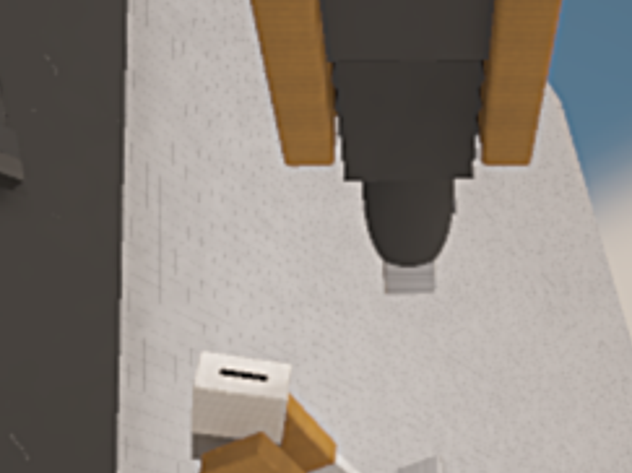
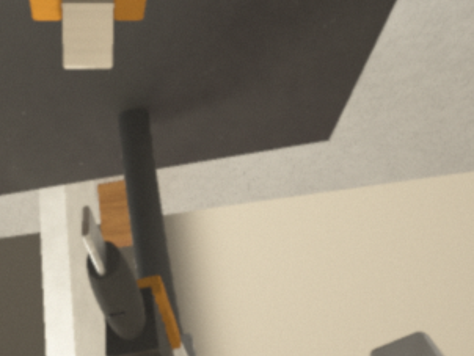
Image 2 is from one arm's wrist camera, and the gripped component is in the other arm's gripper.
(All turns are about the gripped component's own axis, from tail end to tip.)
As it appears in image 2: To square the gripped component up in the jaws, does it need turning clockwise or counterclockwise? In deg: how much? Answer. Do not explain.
1° counterclockwise

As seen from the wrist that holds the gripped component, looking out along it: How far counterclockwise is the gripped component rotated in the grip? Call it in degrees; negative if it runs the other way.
1

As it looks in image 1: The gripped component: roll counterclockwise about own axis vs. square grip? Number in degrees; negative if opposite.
1
